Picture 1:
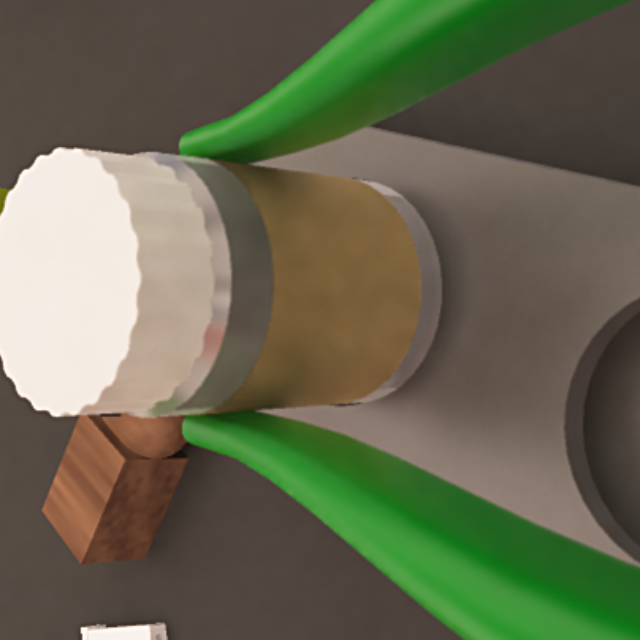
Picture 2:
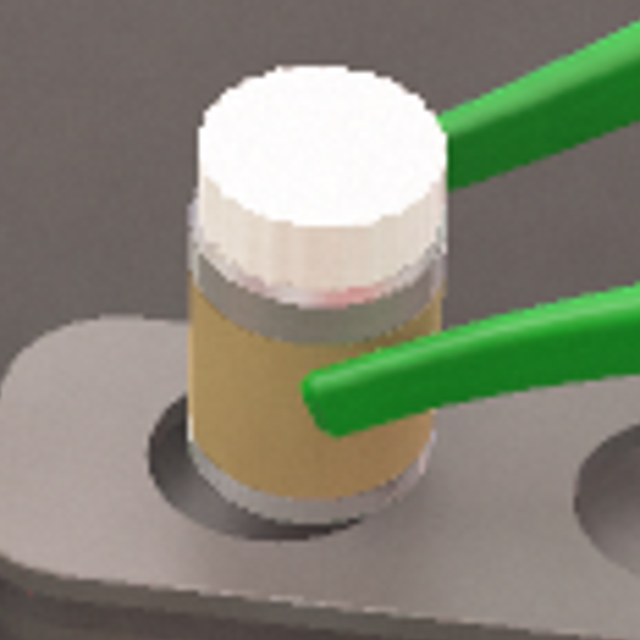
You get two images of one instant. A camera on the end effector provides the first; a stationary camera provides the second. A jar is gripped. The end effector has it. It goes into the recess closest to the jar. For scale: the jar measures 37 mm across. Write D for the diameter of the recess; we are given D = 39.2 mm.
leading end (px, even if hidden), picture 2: (310, 444)
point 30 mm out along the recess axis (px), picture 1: (210, 275)
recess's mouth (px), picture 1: (340, 291)
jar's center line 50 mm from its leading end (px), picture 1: (118, 283)
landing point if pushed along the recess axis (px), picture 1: (363, 292)
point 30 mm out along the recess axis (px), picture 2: (279, 301)
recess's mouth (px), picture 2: (276, 453)
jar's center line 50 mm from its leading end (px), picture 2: (320, 198)

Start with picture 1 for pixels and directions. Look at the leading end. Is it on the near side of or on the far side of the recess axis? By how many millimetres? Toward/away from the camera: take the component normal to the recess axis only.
near side, 5 mm
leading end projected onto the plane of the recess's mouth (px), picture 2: (310, 451)
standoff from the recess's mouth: 1 mm
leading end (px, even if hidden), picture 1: (357, 291)
